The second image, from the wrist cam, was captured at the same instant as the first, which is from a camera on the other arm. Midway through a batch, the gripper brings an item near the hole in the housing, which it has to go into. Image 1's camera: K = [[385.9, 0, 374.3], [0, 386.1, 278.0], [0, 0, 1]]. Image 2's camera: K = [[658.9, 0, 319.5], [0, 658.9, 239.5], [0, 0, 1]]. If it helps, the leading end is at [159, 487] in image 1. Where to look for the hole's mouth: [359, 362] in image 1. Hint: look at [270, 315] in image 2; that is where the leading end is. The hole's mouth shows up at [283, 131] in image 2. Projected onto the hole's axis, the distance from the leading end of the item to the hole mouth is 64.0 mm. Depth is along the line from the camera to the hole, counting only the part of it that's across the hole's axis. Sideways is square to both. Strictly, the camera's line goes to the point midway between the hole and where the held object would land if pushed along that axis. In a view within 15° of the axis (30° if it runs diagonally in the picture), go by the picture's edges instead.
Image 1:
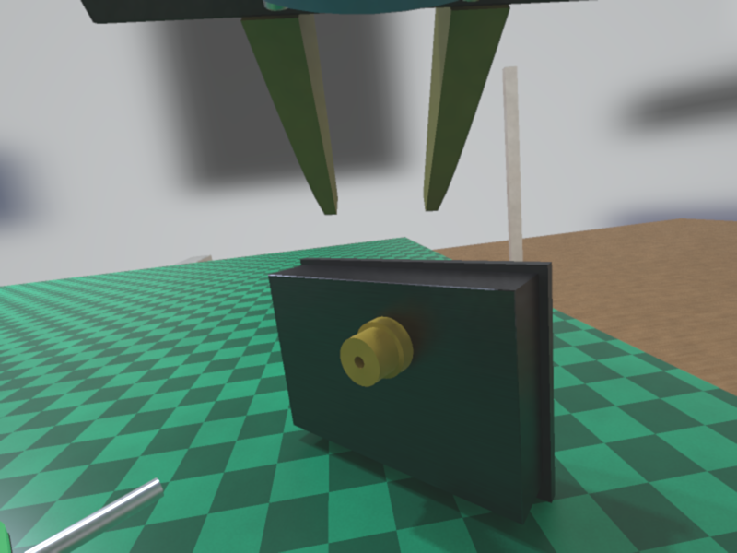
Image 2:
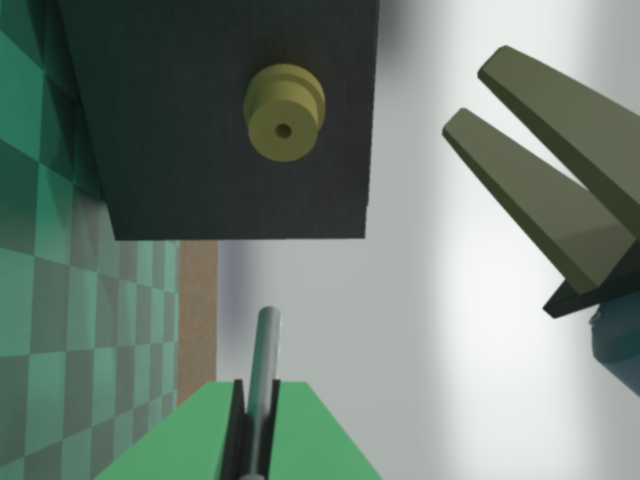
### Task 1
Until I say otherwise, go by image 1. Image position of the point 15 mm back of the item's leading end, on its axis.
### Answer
[69, 539]
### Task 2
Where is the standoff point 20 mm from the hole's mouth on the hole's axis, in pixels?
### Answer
[314, 389]
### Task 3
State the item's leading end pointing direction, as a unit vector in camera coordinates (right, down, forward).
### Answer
[0.67, -0.24, 0.70]
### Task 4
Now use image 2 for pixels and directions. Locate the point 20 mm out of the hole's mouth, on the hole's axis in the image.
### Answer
[280, 174]
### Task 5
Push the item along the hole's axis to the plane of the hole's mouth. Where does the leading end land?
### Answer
[282, 133]
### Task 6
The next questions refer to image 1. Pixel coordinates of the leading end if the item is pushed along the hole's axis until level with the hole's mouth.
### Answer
[360, 363]
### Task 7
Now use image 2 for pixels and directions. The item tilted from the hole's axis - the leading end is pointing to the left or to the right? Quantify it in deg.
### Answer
Right, 1 degree
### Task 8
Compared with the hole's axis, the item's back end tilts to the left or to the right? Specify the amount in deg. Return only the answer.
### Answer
Left, 1 degree
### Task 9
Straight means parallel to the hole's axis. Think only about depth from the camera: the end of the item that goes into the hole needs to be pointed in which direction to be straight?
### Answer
Toward the camera
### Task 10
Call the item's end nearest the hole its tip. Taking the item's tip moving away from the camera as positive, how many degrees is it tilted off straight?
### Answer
4°
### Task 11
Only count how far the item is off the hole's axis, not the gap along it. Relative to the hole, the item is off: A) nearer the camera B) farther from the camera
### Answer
B
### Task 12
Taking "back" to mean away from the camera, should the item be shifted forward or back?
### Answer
forward
